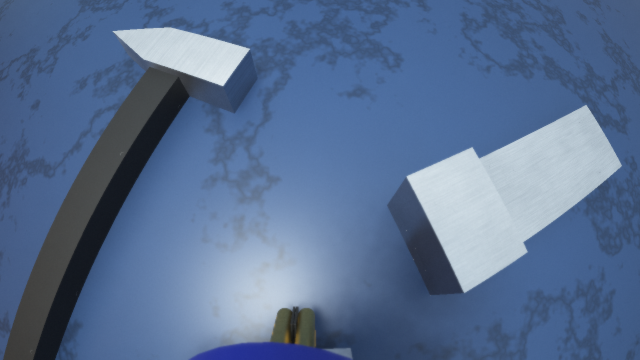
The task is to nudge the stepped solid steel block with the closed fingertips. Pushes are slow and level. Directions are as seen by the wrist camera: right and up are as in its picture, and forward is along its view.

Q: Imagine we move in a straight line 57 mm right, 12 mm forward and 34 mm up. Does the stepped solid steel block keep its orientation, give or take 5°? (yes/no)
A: yes
